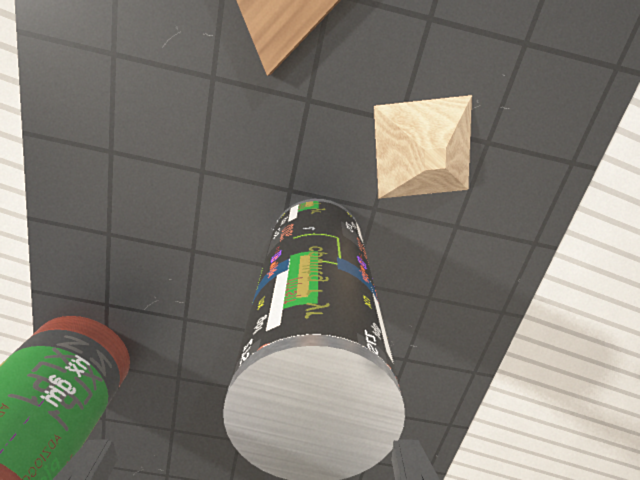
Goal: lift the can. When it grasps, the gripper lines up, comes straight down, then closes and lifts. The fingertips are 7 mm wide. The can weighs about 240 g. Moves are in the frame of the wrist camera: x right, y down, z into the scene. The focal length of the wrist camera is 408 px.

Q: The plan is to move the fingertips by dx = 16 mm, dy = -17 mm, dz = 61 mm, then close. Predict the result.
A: It's held firmly, and lifts cleanly.

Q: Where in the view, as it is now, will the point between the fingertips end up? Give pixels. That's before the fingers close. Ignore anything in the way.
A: [319, 327]

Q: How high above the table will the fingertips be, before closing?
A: 87 mm
